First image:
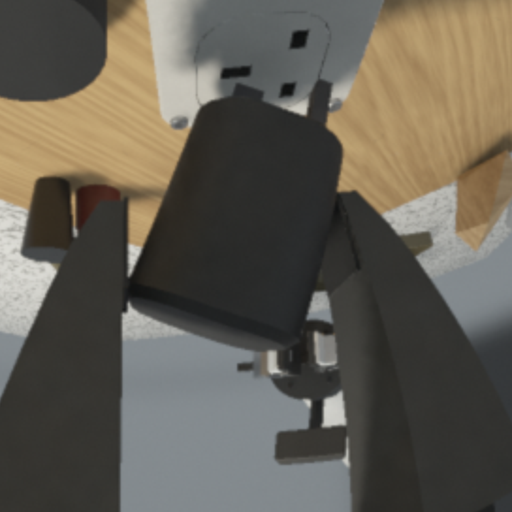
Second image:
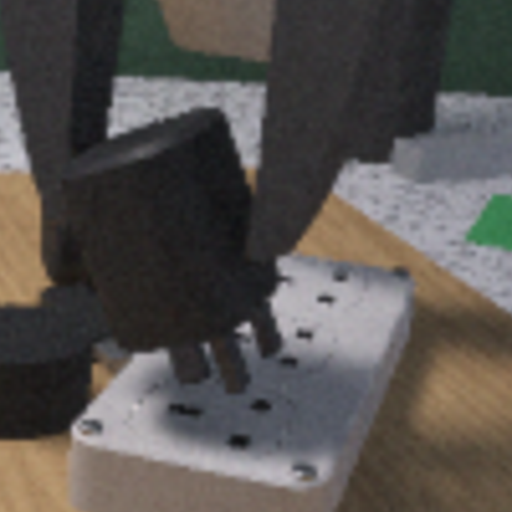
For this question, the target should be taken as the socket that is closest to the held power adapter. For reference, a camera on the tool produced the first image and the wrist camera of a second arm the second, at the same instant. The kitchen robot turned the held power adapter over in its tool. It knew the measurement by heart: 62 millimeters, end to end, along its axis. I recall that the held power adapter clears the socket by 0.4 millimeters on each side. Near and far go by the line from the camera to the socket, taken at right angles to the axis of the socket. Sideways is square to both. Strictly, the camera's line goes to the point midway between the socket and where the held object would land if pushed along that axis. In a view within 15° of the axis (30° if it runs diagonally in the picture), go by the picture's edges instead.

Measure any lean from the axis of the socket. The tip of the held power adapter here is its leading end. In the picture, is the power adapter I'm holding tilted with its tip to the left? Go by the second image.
No

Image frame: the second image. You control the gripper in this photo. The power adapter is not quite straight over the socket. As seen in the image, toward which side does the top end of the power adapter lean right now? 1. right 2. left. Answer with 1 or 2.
2

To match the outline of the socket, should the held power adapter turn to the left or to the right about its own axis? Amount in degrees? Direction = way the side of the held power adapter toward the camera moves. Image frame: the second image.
right, 8°

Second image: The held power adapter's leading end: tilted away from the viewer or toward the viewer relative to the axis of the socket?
toward

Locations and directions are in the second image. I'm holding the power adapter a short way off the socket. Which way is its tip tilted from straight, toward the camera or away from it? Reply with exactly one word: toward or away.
toward
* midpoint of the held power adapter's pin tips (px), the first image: (275, 98)
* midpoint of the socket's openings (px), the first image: (261, 69)
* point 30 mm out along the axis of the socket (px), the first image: (285, 163)
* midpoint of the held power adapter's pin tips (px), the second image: (223, 376)
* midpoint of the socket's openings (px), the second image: (213, 415)
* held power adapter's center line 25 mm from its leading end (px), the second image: (189, 282)
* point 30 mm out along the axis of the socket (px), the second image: (224, 302)
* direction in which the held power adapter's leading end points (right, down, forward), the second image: [0.34, 0.90, 0.26]
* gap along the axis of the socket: 10.7 mm
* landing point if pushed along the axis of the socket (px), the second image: (219, 416)
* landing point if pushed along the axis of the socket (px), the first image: (266, 68)
